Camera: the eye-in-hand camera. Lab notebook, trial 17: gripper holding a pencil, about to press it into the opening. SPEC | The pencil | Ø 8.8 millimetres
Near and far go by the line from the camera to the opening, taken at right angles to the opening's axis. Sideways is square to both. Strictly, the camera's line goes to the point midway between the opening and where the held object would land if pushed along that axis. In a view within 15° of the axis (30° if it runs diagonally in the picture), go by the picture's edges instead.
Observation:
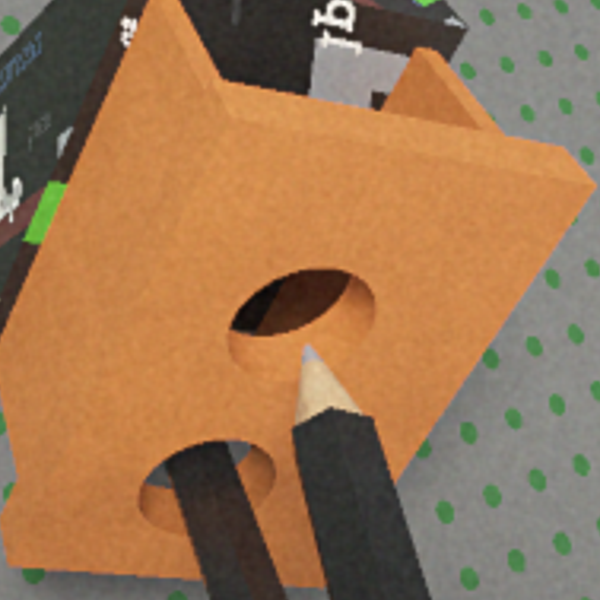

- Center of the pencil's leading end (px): [307, 348]
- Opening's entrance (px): [301, 325]
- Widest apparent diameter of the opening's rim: 155 px
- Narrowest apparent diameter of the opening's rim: 103 px
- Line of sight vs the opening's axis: 50°
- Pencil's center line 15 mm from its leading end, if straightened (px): [366, 468]
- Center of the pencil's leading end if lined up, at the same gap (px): [326, 376]
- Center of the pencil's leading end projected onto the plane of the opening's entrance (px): [283, 298]
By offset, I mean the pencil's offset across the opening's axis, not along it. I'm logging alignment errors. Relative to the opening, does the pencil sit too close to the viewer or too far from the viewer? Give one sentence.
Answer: It sits too close to the viewer.
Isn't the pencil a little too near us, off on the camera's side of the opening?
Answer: Yes
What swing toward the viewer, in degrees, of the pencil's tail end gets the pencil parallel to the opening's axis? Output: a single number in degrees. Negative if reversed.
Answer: -4
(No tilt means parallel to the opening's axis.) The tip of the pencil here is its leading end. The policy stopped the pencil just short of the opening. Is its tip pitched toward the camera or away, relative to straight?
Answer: Its tip is pitched away from the camera.
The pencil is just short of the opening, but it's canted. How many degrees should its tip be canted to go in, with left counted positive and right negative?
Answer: +8°
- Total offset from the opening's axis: 5.2 mm
